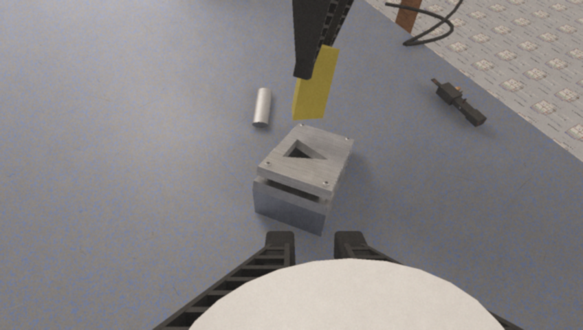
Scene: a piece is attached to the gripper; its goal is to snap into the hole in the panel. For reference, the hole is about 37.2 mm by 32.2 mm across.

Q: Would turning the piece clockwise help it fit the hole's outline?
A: Yes.

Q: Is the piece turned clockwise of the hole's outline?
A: No.

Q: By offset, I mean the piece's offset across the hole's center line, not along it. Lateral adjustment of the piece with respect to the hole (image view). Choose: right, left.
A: Right

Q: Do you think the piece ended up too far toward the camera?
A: No

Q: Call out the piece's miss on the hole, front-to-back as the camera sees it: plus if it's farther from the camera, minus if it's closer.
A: +26 mm

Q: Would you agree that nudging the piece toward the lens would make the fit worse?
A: No
